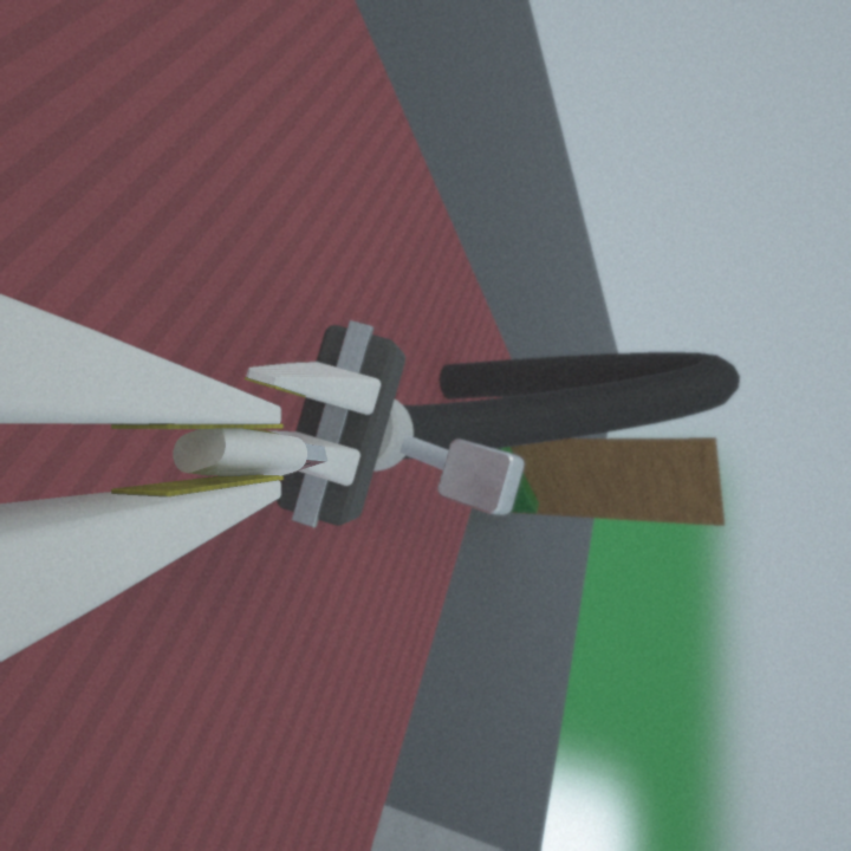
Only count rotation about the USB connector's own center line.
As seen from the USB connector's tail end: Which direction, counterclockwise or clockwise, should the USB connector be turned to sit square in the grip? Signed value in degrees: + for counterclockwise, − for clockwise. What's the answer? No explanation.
-17
